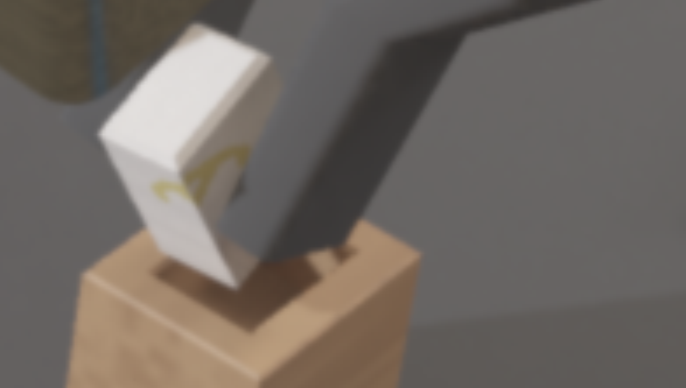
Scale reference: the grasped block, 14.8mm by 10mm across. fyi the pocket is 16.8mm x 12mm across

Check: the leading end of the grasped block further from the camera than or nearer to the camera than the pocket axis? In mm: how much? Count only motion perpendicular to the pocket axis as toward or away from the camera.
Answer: further, 0.8 mm

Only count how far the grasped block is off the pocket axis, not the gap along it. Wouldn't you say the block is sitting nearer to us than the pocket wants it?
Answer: No

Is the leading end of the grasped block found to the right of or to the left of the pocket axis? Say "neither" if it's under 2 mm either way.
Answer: neither

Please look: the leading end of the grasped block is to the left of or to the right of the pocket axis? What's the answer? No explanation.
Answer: left

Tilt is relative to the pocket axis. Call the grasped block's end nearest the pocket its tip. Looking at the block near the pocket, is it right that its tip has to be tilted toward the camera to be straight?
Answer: Yes

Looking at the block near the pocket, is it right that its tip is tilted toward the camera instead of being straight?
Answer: No

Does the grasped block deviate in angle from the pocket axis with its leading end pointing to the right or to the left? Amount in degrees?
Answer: right, 22°

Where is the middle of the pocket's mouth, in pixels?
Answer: [254, 261]

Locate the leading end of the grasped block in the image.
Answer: [246, 218]

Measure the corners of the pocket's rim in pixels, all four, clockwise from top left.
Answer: [153, 272], [257, 195], [353, 251], [250, 330]

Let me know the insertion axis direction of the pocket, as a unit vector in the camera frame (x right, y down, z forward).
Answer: [-0.15, 0.81, 0.57]

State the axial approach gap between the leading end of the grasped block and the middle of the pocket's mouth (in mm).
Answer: 4.6 mm

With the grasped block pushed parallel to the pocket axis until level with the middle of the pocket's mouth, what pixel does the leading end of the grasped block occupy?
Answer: [240, 254]
